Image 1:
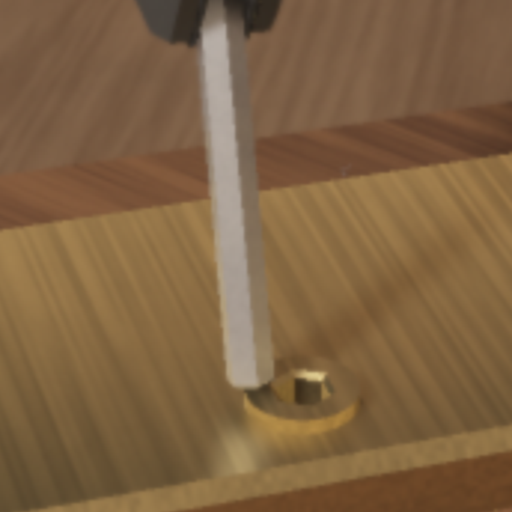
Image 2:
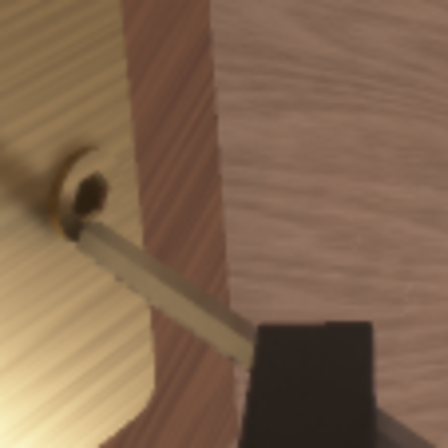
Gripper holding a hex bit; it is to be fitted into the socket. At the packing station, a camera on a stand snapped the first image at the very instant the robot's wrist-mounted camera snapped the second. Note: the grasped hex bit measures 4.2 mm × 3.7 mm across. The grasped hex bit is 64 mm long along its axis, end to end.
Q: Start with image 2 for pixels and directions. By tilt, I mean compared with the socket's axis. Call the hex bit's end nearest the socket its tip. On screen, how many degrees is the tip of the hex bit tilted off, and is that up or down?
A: 10°, up
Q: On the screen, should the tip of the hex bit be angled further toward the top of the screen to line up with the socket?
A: No
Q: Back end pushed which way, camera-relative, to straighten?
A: Away from the camera.
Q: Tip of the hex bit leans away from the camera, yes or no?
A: Yes
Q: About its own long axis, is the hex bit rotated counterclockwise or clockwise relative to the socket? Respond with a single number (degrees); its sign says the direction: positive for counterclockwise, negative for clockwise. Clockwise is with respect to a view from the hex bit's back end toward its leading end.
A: 0
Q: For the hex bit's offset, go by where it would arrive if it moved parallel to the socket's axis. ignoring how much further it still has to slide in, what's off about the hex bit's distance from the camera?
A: it's too far
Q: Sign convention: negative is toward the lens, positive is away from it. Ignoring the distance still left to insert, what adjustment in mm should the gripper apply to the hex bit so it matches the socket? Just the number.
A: -1.6
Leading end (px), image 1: (251, 381)
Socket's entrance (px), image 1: (302, 387)
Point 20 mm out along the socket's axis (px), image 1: (303, 186)
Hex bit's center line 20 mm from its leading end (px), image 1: (231, 157)
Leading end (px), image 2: (91, 239)
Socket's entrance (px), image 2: (91, 197)
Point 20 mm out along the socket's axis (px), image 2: (245, 248)
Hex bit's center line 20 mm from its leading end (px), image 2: (205, 316)
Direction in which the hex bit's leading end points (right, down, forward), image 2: [-0.63, -0.35, 0.69]
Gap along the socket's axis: 0.06 cm
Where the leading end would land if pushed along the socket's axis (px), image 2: (87, 237)
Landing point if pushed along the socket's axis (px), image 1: (251, 388)
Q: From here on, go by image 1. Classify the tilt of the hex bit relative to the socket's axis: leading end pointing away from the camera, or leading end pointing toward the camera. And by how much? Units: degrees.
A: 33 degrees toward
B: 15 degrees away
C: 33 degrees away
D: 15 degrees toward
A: D
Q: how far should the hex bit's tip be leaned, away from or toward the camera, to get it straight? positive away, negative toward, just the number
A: +15°
